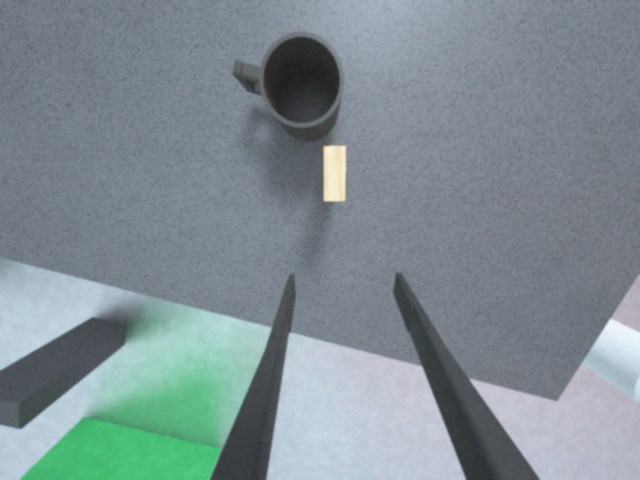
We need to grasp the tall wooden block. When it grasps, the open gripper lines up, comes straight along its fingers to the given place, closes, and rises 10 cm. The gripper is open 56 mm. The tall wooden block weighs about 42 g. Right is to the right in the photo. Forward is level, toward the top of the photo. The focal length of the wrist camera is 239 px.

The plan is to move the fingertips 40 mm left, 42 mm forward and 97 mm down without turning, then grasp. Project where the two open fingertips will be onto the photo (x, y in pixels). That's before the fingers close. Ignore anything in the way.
[264, 198] and [324, 196]

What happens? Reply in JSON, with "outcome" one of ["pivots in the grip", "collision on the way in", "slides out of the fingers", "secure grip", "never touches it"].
{"outcome": "collision on the way in"}

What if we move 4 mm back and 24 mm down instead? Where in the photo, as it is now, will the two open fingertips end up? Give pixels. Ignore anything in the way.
[299, 275] and [383, 273]

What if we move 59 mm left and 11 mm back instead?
[193, 300] and [289, 299]

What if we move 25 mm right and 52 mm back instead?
[337, 362] and [429, 361]

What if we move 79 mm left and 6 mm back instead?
[160, 292] and [256, 290]
